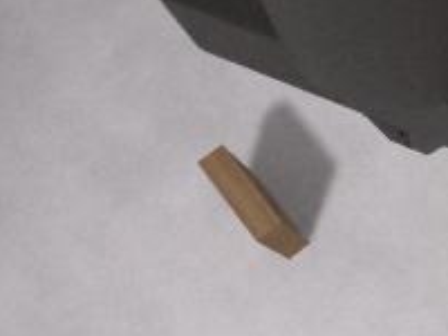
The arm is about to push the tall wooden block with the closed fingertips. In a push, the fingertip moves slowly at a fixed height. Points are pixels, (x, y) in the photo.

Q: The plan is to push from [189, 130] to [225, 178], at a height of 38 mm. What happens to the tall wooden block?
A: It slides along with almost no turn.
